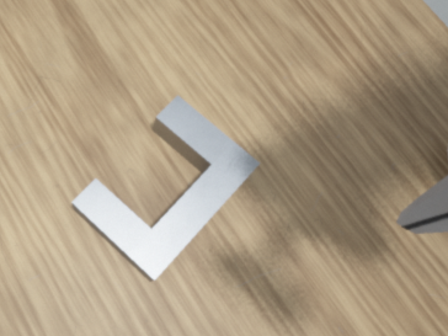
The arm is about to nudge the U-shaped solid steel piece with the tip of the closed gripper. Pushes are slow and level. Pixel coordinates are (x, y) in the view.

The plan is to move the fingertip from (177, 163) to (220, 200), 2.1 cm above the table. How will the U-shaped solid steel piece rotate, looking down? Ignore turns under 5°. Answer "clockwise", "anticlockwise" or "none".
clockwise
